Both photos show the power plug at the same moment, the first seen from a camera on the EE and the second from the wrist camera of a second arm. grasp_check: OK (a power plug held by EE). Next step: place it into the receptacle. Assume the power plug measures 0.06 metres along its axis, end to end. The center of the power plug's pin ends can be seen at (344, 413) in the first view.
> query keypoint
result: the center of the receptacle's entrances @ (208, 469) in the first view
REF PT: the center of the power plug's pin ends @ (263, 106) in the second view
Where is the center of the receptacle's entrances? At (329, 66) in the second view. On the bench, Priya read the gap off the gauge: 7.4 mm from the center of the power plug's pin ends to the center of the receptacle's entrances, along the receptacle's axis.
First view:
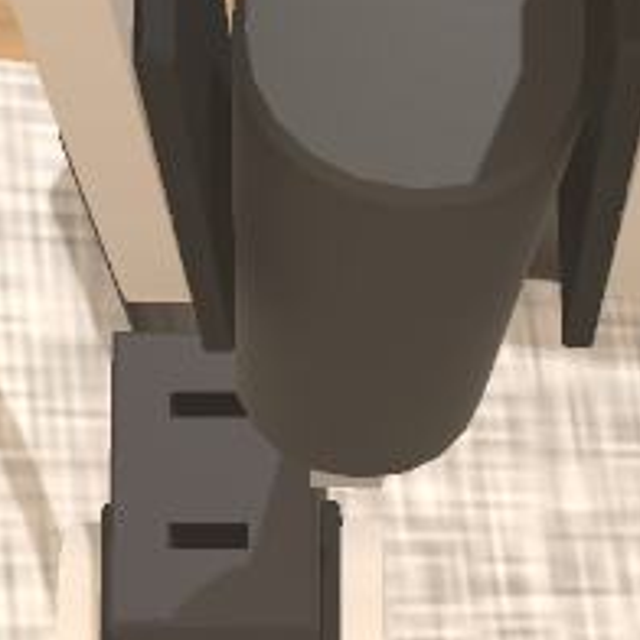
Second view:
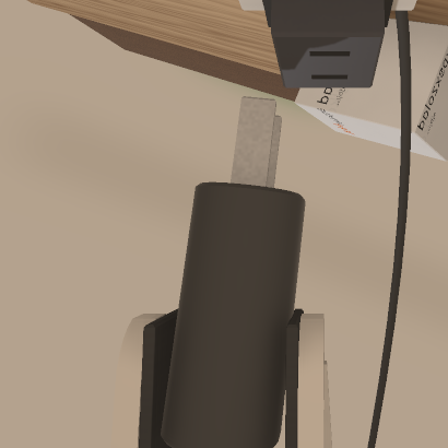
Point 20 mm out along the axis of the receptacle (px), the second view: (329, 168)
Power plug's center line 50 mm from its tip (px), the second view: (229, 377)
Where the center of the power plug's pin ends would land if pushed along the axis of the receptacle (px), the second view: (264, 70)
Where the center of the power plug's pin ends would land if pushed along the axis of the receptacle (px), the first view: (347, 442)
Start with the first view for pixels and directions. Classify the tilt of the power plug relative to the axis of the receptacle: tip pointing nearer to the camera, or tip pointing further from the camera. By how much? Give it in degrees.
0°
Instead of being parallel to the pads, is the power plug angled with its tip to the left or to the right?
Left
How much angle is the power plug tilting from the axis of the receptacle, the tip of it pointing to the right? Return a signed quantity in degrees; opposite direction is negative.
-6
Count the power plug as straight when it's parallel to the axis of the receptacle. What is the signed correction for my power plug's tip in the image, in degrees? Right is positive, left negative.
6°
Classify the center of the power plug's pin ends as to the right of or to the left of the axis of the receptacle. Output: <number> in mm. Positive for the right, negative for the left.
13.1
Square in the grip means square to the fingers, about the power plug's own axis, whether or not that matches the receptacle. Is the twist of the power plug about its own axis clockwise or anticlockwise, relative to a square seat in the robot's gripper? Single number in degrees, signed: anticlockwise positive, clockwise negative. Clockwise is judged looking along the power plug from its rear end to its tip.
0
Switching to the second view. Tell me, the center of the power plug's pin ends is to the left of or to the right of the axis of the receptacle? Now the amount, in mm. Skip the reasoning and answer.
Left, 12.7 mm
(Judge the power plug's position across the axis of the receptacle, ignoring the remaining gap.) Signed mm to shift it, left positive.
-12.7 mm
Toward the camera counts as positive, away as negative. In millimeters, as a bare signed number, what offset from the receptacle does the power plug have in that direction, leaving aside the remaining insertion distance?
-3.2
